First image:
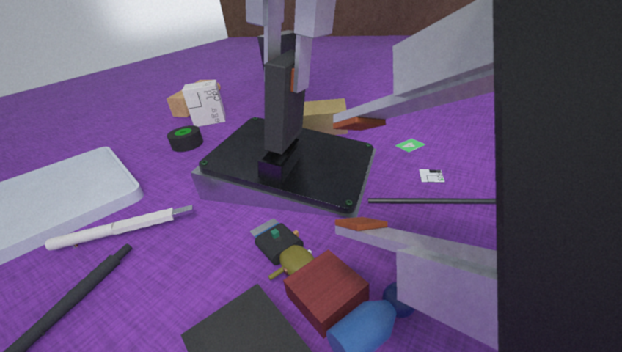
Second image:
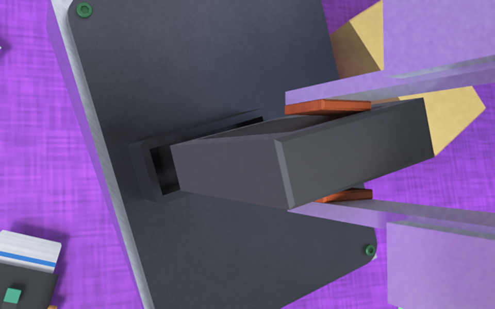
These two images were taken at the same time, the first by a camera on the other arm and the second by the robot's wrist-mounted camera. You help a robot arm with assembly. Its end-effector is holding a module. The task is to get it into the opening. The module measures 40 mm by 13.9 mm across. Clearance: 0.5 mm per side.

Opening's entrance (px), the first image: (281, 148)
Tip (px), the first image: (284, 140)
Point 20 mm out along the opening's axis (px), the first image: (282, 125)
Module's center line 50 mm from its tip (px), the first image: (287, 75)
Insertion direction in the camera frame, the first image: [-0.09, 0.80, 0.59]
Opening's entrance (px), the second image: (215, 153)
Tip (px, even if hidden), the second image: (232, 151)
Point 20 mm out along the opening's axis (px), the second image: (243, 153)
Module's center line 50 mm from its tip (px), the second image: (328, 149)
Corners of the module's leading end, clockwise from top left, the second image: (172, 147), (278, 120), (286, 155), (181, 186)
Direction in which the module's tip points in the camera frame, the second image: [-0.46, 0.00, 0.89]
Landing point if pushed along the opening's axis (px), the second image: (225, 152)
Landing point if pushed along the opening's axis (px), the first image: (284, 146)
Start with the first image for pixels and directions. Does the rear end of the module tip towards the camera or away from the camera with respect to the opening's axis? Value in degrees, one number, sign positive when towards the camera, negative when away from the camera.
0
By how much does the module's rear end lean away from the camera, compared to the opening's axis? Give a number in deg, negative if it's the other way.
0
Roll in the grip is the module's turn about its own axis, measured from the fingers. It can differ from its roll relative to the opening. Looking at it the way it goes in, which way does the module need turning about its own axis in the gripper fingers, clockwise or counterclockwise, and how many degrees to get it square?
13° clockwise
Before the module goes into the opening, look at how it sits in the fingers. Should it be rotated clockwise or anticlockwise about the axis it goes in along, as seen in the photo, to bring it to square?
It should be rotated clockwise.
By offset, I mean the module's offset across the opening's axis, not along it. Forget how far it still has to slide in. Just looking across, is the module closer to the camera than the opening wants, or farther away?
farther away
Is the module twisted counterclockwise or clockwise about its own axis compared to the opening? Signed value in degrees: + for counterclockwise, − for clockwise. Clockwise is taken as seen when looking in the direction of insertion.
-2
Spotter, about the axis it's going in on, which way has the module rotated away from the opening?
Clockwise
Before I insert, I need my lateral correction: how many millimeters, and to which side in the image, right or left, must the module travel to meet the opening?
2 mm, left
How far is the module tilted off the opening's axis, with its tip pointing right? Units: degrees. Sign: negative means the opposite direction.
0
